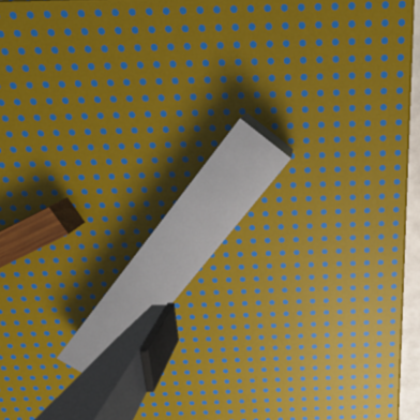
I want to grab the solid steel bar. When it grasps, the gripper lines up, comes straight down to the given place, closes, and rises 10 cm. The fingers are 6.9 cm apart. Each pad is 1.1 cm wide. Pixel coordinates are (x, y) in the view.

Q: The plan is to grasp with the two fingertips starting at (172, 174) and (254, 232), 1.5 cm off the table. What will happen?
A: It swings in the fingers, since they grip too far from its center of mass.
